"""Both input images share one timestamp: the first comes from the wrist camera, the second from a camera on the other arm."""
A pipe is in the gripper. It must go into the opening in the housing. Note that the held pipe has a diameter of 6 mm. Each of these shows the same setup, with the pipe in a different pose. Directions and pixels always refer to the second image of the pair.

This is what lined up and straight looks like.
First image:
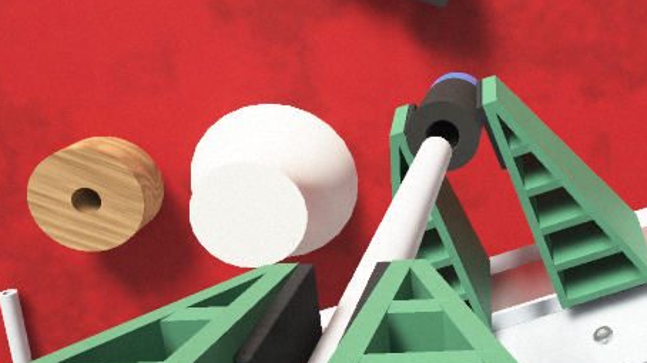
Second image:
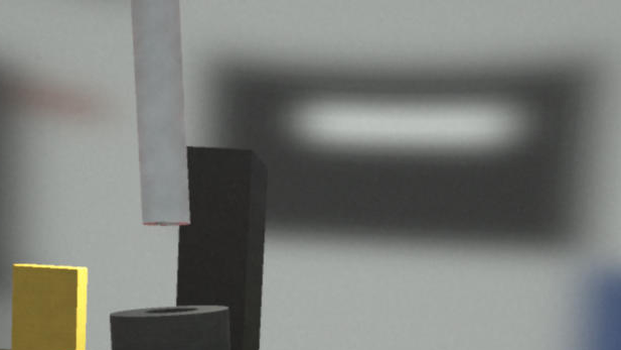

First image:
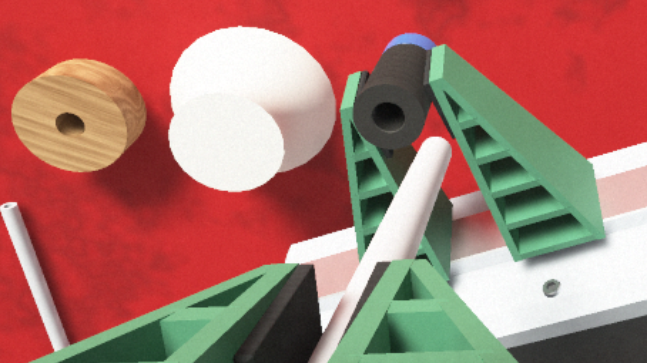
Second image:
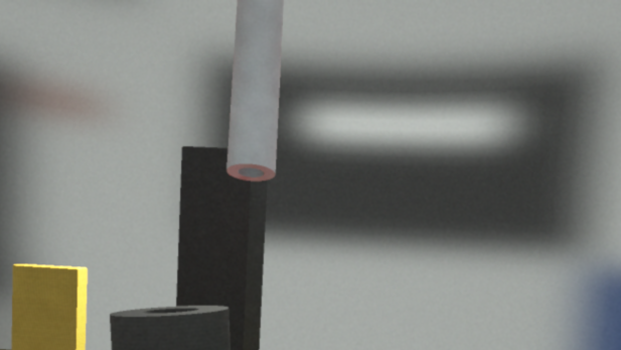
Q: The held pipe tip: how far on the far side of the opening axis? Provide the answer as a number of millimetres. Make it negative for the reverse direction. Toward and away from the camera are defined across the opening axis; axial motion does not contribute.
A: -5.5
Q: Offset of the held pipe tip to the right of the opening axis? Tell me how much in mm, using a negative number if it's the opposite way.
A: 10.9
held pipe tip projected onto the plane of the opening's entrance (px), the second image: x=256, y=309

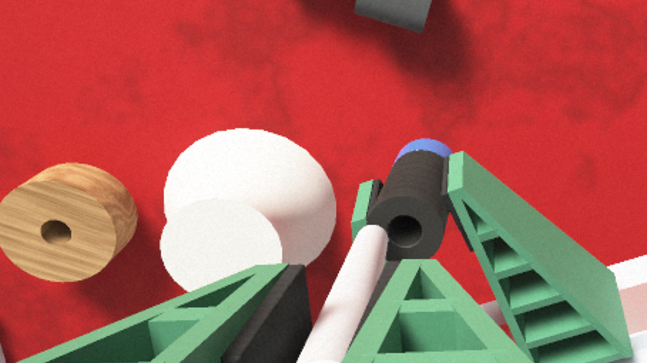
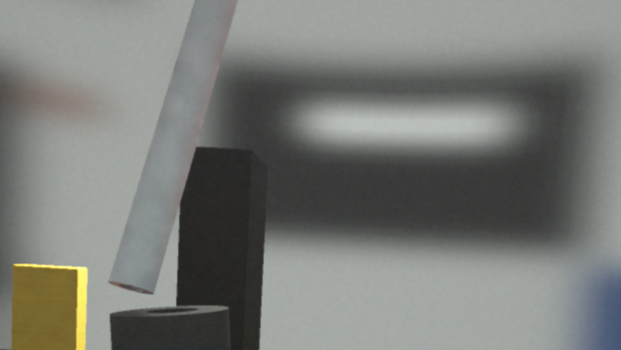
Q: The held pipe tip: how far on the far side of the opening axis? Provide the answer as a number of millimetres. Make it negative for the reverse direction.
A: 3.1
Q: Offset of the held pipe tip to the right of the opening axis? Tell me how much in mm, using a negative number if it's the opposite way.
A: -4.9
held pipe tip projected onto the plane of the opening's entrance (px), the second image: x=132, y=311
